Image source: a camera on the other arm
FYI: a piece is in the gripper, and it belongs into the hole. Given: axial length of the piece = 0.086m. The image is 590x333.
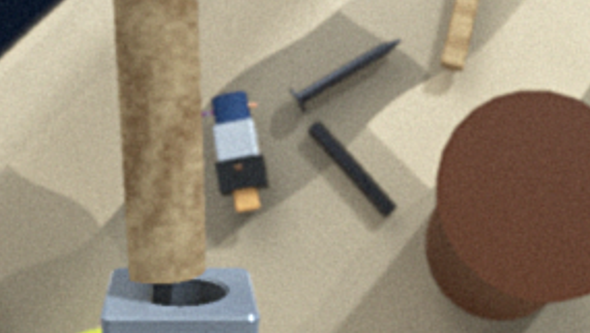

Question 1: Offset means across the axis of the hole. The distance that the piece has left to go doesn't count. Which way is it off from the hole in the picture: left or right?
Left
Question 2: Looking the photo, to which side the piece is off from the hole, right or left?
Left
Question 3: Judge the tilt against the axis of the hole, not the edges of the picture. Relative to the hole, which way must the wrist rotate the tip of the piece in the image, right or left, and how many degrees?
Left, 2.1 degrees
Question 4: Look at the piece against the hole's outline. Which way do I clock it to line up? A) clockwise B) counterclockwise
B
